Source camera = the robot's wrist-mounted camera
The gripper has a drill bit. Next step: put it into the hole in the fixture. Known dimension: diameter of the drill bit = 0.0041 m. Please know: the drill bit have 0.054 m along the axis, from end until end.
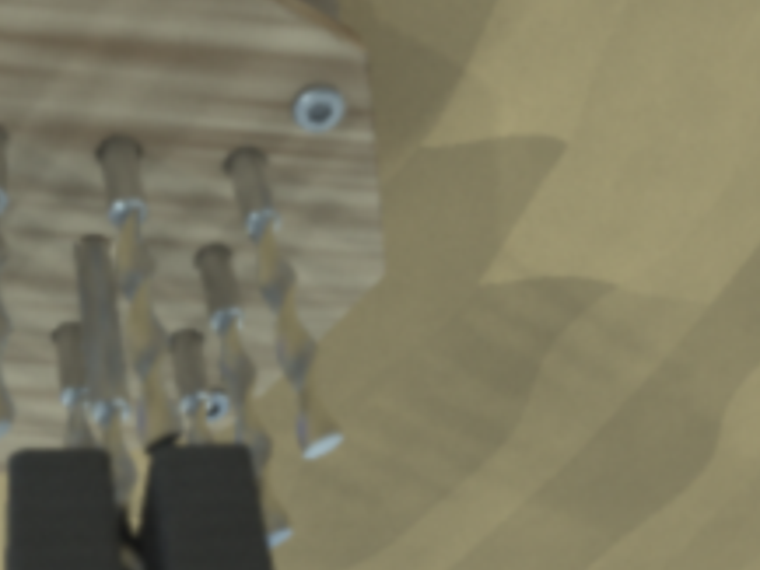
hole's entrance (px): (93, 250)
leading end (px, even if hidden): (91, 249)
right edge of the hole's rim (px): (112, 248)
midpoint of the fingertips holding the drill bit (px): (119, 520)
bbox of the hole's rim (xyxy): [75, 236, 112, 263]
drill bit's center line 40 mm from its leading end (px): (124, 547)
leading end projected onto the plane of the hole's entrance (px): (88, 221)
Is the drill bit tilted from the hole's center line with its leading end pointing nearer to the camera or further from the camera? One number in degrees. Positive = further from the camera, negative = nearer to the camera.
0
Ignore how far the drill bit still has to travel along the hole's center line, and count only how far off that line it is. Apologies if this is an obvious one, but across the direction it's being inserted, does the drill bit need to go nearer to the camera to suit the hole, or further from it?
further
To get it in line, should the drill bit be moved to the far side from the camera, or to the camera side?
To the far side from the camera, 4.6 mm.
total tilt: 0°
